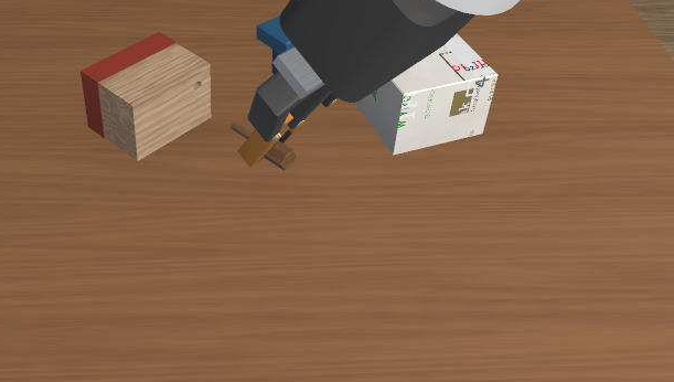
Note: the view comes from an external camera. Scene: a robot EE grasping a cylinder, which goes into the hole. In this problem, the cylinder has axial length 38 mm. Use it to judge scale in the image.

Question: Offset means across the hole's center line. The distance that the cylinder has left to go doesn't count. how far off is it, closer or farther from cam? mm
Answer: farther, 8.3 mm

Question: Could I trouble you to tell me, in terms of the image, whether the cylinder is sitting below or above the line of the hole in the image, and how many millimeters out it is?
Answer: Below, 7.2 mm

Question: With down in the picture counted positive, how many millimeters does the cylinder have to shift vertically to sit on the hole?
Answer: -7.2 mm
